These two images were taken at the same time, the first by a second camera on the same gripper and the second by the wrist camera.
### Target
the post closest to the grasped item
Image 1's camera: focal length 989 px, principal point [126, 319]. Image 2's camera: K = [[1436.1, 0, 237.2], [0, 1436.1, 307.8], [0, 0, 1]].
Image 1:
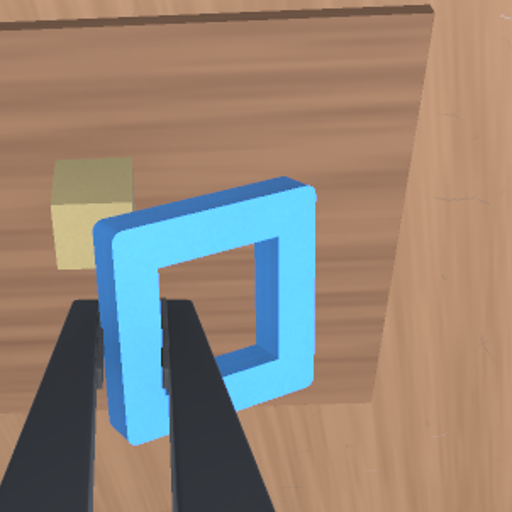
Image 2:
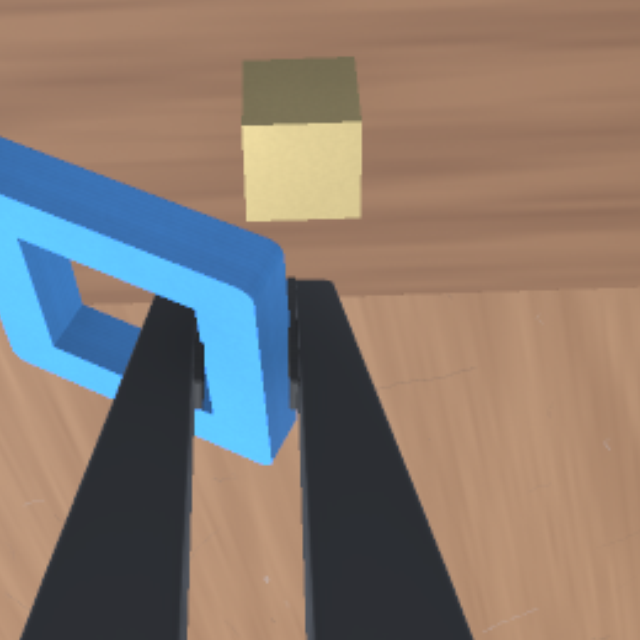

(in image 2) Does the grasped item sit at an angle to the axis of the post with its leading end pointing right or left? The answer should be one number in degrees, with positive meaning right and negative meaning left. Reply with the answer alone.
27

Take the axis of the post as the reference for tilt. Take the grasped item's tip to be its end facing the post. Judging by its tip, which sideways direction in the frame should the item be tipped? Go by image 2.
Left

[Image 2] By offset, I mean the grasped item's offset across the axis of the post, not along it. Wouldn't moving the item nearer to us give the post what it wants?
Yes

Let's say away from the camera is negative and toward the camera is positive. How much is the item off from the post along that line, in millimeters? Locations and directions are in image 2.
-2 mm

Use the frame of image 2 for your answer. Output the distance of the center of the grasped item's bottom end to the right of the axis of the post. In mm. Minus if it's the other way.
-20

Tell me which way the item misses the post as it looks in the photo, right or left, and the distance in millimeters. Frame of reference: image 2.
Left, 20 millimeters

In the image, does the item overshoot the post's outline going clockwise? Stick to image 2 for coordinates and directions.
Yes.

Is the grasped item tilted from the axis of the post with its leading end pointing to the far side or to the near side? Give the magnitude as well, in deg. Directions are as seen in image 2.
near side, 18°

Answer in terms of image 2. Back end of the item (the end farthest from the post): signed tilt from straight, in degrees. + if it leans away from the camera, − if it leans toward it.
18°
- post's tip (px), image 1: [93, 237]
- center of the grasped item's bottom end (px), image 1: [199, 302]
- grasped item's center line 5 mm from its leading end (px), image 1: [214, 311]
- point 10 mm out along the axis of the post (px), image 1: [92, 268]
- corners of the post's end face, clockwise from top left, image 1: [50, 205], [132, 202], [135, 267], [57, 269]
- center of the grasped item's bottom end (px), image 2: [149, 283]
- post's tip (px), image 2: [302, 173]
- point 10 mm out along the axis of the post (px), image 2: [305, 218]
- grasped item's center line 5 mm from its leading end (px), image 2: [128, 314]
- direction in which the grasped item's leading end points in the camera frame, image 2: [0.47, -0.75, 0.47]
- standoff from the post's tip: 22 mm
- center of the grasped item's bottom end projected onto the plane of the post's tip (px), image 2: [157, 181]
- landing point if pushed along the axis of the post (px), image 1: [193, 231]

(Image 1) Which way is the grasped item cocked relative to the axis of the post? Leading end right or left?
left

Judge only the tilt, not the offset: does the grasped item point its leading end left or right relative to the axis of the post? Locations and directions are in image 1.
left

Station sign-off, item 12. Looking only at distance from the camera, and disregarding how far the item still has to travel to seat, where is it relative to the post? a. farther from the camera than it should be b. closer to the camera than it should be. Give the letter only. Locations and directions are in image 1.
b

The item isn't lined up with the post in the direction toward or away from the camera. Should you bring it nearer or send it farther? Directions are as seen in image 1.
Farther
